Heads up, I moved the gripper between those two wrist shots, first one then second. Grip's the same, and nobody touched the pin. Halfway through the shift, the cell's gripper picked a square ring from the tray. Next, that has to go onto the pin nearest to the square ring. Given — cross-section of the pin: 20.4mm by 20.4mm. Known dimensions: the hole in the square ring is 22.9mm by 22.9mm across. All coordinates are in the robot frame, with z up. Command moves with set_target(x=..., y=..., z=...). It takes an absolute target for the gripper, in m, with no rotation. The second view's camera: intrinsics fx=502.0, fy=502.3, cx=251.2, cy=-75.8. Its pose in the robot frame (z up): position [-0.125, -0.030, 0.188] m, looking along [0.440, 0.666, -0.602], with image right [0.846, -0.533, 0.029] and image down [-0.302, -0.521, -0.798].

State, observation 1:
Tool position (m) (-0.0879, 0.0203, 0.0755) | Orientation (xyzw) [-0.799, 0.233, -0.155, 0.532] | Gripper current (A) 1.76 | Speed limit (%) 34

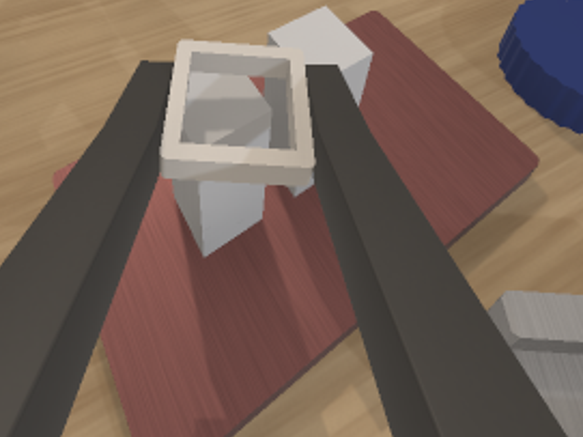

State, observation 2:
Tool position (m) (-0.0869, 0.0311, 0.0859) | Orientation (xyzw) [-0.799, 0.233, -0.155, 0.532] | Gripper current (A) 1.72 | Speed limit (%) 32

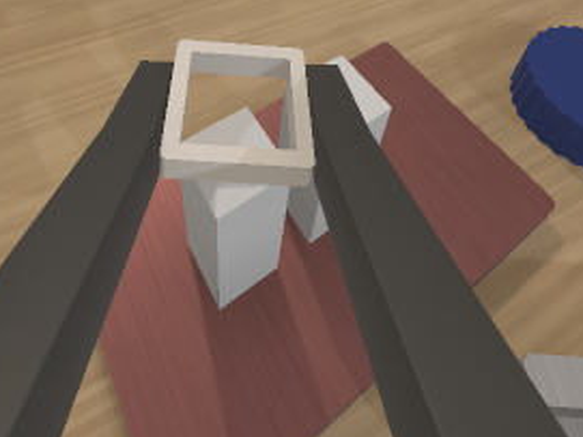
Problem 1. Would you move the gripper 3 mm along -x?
set_target(x=-0.0899, y=0.0311, z=0.0859)
